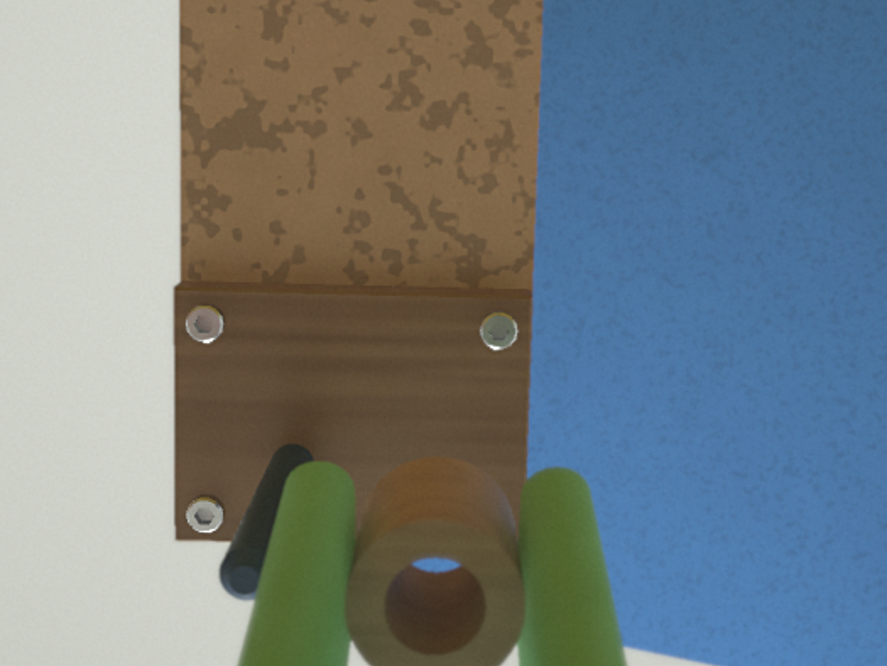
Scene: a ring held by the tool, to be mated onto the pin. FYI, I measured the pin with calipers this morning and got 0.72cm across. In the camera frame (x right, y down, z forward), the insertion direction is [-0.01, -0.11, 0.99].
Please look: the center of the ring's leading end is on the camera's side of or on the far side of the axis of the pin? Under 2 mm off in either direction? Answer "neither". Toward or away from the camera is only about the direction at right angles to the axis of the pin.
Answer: Camera's side
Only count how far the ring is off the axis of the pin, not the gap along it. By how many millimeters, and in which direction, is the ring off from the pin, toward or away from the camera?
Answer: 15 mm toward the camera
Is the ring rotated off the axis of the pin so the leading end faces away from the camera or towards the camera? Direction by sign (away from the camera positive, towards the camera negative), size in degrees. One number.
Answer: 0
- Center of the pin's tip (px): [244, 580]
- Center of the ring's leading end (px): [437, 530]
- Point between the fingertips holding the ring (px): [436, 540]
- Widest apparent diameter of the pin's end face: 30 px
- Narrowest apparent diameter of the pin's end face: 29 px
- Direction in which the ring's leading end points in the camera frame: [-0.01, -0.11, 0.99]
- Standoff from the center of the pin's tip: 6 mm
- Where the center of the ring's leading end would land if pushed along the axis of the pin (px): [437, 508]
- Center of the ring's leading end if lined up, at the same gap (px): [233, 606]
